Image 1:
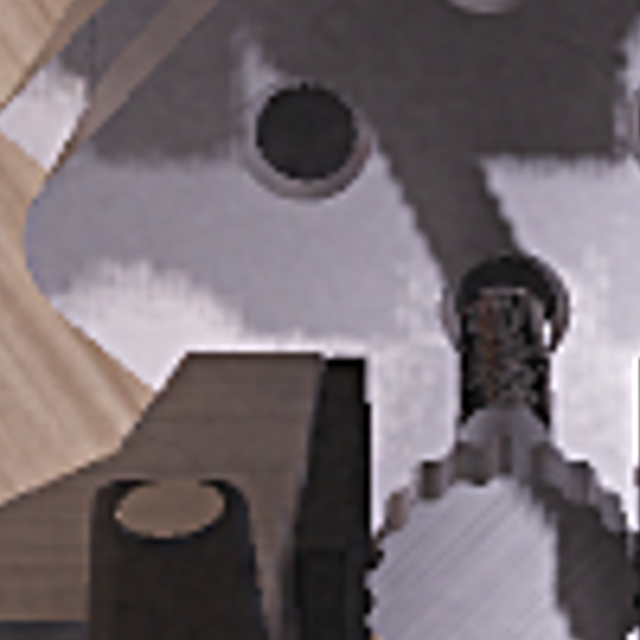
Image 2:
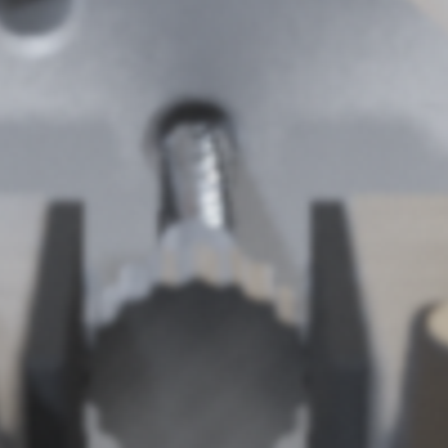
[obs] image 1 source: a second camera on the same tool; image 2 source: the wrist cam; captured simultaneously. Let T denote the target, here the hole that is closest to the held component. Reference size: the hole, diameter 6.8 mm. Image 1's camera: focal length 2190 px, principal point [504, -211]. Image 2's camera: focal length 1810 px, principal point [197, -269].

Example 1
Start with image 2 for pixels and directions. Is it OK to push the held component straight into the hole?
Yes. It's lined up and straight, so guide it straight in.
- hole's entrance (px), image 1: [505, 310]
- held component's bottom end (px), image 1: [504, 325]
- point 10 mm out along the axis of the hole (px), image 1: [502, 384]
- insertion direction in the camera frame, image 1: [0.02, -0.22, 0.97]
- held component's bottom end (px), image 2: [197, 155]
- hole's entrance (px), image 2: [196, 144]
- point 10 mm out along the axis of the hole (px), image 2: [198, 203]
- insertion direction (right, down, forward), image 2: [-0.02, -0.23, 0.97]
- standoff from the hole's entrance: 2.0 mm
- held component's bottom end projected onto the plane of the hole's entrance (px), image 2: [196, 143]
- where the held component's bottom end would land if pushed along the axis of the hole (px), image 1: [505, 311]
